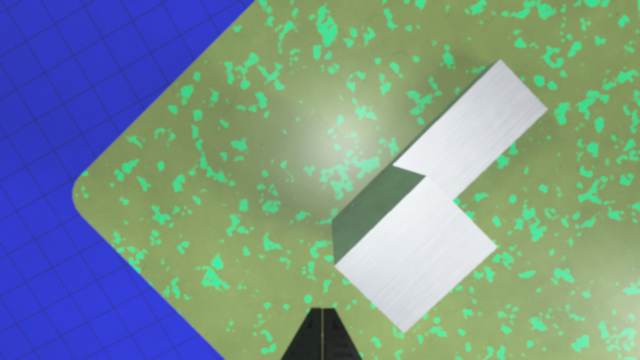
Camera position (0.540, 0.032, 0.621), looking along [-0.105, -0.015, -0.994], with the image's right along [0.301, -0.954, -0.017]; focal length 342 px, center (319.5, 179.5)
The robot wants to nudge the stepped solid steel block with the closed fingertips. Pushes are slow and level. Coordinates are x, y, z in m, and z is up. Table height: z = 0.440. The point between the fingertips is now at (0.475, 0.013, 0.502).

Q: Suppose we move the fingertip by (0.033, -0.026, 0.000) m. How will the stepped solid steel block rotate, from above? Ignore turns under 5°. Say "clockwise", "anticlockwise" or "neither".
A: anticlockwise

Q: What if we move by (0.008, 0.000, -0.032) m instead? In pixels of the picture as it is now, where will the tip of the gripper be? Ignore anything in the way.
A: (328, 276)

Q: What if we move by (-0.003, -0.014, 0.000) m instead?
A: (357, 347)
